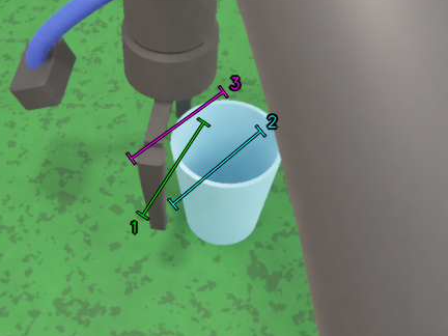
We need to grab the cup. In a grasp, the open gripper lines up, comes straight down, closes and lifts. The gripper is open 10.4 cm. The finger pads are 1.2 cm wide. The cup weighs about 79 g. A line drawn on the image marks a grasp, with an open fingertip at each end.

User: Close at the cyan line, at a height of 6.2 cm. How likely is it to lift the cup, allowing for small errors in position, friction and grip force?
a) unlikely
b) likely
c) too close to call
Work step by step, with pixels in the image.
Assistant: Open fingertips: (173, 204) and (260, 131)
Way in: clear.
The fingers overlap it by 3.7 cm from their tips.
Width at the pads: 7.9 cm
Once gripped, the pads press on it about 5° from head-on.
Weight: about 79 g
Center of mass: (224, 182), 0.7 cm horizontally from the middle of where it's gripped
The pads can hold that.
Answer: b
